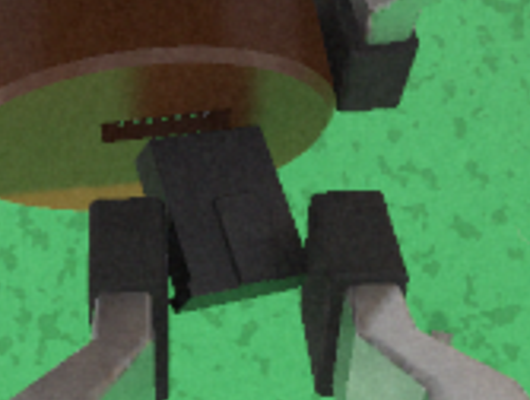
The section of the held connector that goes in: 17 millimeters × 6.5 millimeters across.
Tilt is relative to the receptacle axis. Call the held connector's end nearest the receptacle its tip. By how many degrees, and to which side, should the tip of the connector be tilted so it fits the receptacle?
9° to the right
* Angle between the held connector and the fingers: 31°
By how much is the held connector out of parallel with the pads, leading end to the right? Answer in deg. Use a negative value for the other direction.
-14
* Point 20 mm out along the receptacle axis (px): [186, 269]
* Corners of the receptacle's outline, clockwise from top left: [100, 123], [231, 107], [228, 128], [102, 143]
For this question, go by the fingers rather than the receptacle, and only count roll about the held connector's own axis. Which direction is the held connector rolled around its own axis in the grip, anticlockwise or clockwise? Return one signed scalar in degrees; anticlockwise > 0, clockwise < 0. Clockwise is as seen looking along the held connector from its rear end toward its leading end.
-19
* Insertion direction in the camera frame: [-0.12, -0.89, 0.44]
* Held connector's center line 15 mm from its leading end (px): [230, 242]
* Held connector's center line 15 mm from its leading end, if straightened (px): [213, 246]
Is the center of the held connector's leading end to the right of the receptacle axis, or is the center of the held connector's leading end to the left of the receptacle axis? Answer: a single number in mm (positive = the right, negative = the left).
3.9
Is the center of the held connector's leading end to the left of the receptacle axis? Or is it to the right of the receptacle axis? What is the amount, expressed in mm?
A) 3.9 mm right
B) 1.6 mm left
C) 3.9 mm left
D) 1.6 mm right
A
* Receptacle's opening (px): [166, 126]
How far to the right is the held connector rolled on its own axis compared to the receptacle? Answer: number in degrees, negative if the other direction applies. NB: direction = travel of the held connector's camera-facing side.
19
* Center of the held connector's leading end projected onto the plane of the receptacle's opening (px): [195, 130]
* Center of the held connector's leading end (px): [196, 141]
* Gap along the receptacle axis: 1.7 mm
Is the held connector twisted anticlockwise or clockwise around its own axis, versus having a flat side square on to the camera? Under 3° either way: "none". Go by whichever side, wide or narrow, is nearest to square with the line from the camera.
Clockwise
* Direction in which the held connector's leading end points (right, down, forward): [-0.28, -0.86, 0.43]
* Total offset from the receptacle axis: 4.9 mm
